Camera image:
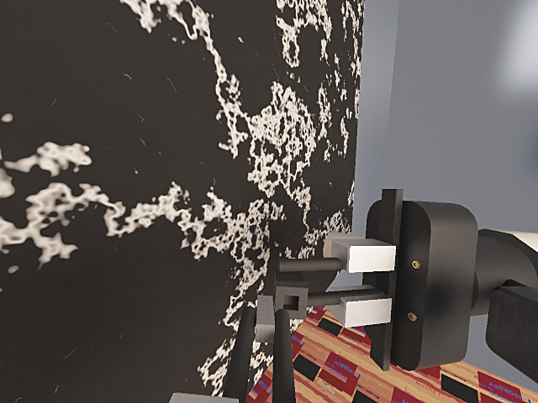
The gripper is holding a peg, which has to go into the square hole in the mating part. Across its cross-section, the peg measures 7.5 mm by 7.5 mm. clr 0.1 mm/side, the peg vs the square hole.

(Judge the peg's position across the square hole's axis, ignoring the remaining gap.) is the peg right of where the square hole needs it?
no

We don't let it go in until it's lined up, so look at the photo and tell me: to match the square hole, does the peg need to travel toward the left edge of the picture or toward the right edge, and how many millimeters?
Toward the right edge, 13.7 mm

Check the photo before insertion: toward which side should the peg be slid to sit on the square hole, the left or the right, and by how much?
The right, 13.7 mm

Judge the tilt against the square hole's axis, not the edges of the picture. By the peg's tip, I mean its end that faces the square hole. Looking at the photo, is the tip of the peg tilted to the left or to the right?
To the left.

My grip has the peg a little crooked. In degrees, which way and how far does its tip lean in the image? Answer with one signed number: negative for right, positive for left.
3°

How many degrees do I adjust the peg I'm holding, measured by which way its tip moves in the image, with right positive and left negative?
3°

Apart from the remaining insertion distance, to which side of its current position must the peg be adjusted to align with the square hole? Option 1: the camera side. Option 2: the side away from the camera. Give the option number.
2

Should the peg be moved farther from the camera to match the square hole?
Yes
